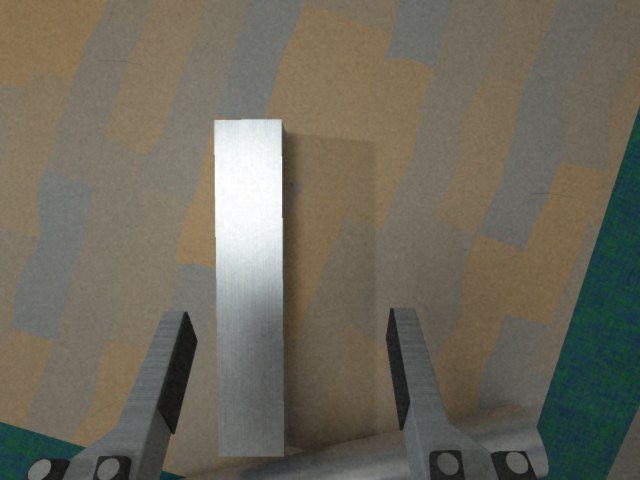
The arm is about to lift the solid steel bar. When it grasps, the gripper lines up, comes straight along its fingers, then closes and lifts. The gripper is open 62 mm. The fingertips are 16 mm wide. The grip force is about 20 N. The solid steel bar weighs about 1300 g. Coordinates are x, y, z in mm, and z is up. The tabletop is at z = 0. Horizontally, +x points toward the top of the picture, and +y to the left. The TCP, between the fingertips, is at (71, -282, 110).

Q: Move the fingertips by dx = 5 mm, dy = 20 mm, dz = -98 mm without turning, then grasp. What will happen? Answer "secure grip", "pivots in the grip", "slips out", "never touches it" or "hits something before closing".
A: secure grip
